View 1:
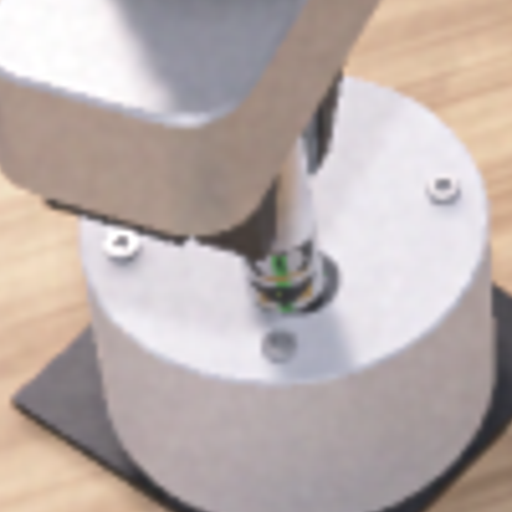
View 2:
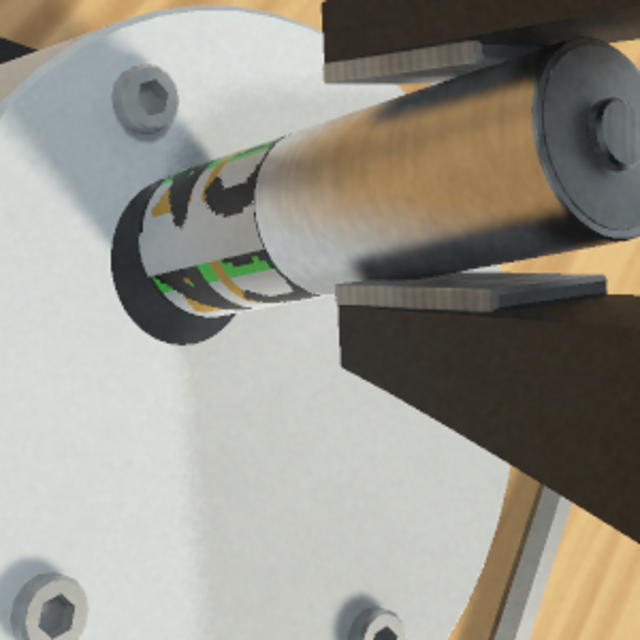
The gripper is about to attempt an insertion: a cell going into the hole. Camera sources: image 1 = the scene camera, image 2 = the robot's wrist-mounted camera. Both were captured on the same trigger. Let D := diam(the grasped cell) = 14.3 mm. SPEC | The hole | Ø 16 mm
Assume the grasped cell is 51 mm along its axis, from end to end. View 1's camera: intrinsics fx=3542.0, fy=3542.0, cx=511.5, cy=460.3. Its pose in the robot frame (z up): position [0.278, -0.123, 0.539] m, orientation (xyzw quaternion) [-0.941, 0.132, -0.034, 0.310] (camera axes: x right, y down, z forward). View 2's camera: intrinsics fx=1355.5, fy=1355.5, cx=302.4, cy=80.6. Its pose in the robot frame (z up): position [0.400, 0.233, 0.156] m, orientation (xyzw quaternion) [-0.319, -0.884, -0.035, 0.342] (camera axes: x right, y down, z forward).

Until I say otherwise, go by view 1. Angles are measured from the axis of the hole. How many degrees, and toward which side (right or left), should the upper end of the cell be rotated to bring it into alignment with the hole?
2° to the right
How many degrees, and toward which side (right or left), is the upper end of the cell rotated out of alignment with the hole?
2° to the left
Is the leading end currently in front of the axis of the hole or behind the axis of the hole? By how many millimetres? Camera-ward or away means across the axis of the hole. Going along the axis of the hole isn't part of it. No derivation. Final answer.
In front, 1 mm
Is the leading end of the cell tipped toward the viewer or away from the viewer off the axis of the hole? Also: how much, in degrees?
Away, 4 degrees
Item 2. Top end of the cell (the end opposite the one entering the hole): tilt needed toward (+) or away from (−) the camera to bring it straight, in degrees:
-4°
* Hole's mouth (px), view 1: x=296, y=280
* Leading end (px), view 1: x=284, y=281
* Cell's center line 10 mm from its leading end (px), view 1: x=279, y=249
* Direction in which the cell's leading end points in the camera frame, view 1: [0.04, 0.53, 0.85]
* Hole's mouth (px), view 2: x=183, y=260
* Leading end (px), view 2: x=200, y=242
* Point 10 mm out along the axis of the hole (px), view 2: x=245, y=253
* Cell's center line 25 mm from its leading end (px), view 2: x=370, y=198
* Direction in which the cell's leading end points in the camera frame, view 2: [-0.61, 0.23, 0.75]
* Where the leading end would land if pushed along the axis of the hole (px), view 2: x=196, y=243
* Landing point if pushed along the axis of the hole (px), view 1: x=284, y=284
